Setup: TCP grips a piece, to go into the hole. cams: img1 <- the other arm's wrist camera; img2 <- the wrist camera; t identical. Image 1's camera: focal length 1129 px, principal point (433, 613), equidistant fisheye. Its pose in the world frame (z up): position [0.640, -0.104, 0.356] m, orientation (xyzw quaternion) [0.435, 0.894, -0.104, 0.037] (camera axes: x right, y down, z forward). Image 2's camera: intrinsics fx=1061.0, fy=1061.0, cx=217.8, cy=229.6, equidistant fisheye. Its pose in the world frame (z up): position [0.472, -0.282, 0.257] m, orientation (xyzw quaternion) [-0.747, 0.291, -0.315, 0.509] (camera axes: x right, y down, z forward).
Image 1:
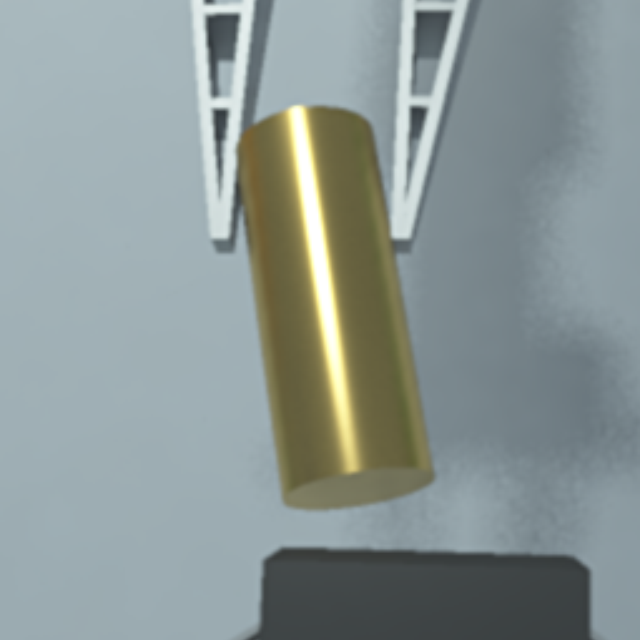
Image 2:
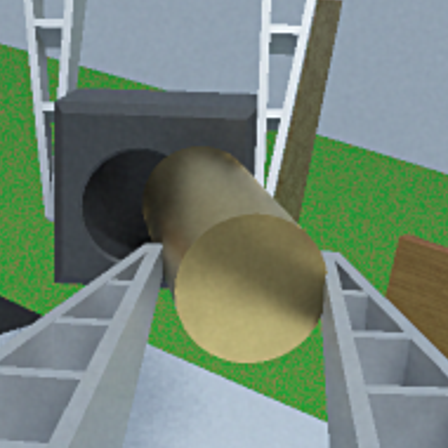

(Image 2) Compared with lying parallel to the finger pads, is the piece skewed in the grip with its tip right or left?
Left
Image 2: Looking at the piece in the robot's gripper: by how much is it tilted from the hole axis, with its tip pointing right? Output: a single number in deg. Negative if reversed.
-11.5
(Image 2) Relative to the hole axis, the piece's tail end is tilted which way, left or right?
Right
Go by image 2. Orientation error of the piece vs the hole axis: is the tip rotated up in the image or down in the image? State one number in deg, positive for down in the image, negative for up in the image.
-0.8
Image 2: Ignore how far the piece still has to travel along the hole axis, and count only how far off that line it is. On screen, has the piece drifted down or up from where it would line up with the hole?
Up
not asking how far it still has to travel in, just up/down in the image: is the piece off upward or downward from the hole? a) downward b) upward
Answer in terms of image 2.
b
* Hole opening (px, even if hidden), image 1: (448, 572)
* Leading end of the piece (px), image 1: (358, 490)
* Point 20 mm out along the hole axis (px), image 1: (452, 438)
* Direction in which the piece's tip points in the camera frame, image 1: [0.17, 0.98, -0.11]
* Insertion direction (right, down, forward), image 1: [-0.03, 0.99, -0.10]
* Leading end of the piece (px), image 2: (199, 202)
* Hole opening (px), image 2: (138, 208)
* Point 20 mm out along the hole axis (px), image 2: (125, 231)
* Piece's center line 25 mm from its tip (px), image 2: (218, 233)
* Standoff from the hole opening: 10.9 mm
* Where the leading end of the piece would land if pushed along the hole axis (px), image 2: (202, 191)
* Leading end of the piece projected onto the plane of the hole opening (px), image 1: (355, 565)
